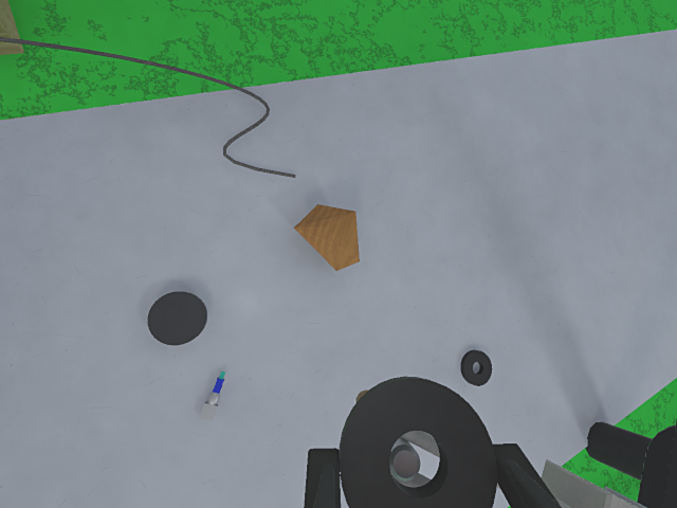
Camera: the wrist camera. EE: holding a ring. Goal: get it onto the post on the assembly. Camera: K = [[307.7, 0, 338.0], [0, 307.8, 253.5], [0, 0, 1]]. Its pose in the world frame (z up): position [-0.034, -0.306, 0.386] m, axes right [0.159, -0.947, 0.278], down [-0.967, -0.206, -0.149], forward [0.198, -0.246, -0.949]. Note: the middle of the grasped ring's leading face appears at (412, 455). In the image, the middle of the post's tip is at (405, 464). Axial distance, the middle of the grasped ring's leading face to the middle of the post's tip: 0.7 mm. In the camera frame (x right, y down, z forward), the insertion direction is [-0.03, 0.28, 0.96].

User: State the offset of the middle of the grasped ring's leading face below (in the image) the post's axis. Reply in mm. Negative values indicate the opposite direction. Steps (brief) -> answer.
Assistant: Leading end at (412, 455), post at (405, 464)
Gap along the axis ≈ 0.7 mm
Pushed straight on, it lands at (411, 454)
Its miss has a component of 9.6 px up in the image
Scale that way ≈ 3.54 px/mm
Offset = 9.6 / 3.54 = 2.7 mm
Final answer: -2.7
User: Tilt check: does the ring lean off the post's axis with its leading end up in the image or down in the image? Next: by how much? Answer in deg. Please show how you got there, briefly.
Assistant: Leading end at (412, 455)
10 mm back along its center line: (421, 467)
If it were straight, that would be at (421, 467)
The difference has a component of 0.1 px up in the image
At about 3.96 px/mm, that's 0.1 / 3.96 = 0.0 mm
Its back end leans asin(0.0 / 10) = 0° that way
Final answer: 0°
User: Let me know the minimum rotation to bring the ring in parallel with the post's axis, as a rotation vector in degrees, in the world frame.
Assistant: [0, 0, 0]
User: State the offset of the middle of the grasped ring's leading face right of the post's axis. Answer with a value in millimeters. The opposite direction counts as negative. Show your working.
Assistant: Leading end at (412, 455), post at (405, 464)
Gap along the axis ≈ 0.7 mm
Pushed straight on, it lands at (411, 454)
Its miss has a component of 6.9 px right
Scale that way ≈ 3.06 px/mm
Offset = 6.9 / 3.06 = 2.3 mm
Final answer: 2.3
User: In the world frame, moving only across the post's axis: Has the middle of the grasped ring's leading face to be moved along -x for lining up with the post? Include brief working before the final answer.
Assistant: Move right ≈ -2.3 mm, along [0.16, -0.95, 0.25]
Move down in the image ≈ 2.7 mm, along [-0.98, -0.13, 0.12]
x: -2.3 × 0.16 + 2.7 × -0.98 = -3.0 mm
Final answer: yes
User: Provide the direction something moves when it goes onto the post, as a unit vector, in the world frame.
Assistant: [-0.08, -0.27, -0.96]
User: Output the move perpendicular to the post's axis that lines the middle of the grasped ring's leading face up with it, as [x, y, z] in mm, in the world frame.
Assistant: [-3.0, 1.8, -0.2]
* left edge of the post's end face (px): (393, 464)
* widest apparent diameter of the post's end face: 28 px
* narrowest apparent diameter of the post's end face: 24 px
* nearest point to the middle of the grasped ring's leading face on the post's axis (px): (405, 465)
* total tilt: 0°
